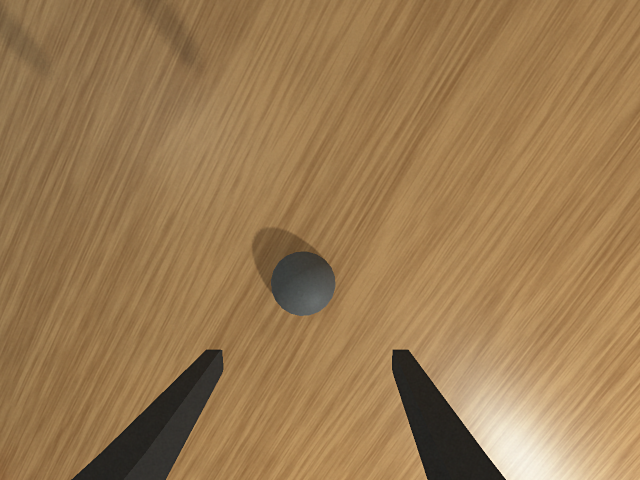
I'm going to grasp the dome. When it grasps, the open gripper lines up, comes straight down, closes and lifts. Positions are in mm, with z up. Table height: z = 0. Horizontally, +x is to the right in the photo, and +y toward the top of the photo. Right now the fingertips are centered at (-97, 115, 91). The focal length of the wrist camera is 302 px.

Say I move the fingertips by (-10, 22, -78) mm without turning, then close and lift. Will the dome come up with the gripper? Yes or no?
No

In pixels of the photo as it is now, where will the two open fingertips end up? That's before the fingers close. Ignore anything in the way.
(246, 265) and (354, 264)

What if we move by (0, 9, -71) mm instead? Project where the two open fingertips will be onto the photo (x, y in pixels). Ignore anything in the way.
(259, 287) and (369, 286)

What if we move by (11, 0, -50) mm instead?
(269, 312) and (392, 312)

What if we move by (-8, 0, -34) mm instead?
(230, 324) and (364, 324)

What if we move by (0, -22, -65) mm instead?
(258, 334) and (369, 334)

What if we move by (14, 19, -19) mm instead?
(262, 301) and (413, 300)

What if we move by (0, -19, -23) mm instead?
(240, 367) and (381, 367)

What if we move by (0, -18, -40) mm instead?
(248, 349) and (376, 349)

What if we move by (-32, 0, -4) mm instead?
(155, 352) and (316, 352)
